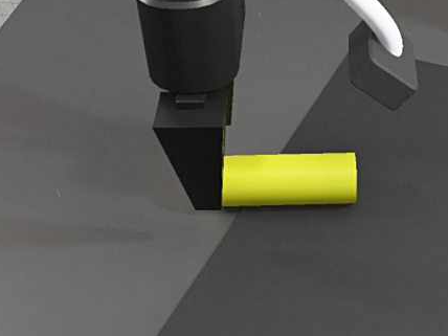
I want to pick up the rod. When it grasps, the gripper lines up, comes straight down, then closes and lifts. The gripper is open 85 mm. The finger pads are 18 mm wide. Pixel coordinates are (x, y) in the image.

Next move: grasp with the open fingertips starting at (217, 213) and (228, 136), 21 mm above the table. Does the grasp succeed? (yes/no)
yes
